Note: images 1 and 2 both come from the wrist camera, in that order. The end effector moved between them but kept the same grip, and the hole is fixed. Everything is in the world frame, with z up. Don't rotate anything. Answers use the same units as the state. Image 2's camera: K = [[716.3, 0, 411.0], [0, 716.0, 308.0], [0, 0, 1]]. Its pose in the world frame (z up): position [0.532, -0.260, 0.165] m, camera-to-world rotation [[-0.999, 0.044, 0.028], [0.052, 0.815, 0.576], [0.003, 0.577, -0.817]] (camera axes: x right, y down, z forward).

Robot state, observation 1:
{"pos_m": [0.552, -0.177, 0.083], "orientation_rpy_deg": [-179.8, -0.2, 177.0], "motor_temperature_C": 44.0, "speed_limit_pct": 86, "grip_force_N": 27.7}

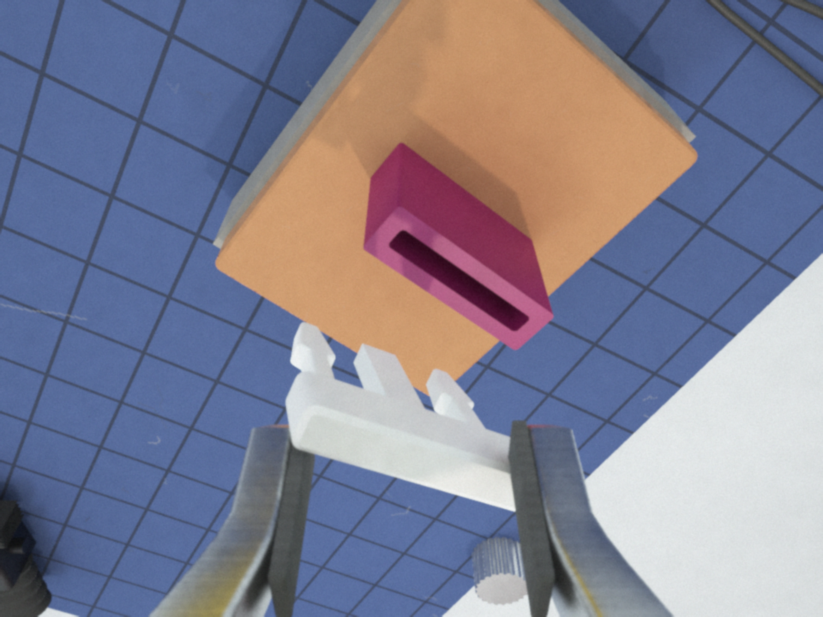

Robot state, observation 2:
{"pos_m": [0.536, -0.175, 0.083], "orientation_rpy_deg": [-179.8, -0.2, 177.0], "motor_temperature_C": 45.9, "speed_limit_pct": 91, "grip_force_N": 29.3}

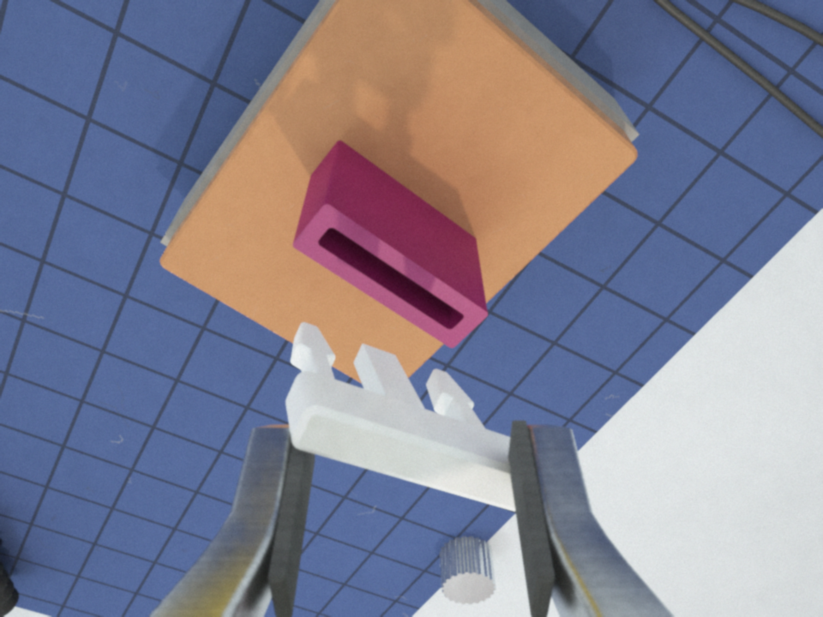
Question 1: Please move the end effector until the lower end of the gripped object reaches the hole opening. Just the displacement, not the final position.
[-0.004, -0.004, -0.022]
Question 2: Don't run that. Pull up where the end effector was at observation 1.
[0.552, -0.177, 0.083]
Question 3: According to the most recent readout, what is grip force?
29.3 N
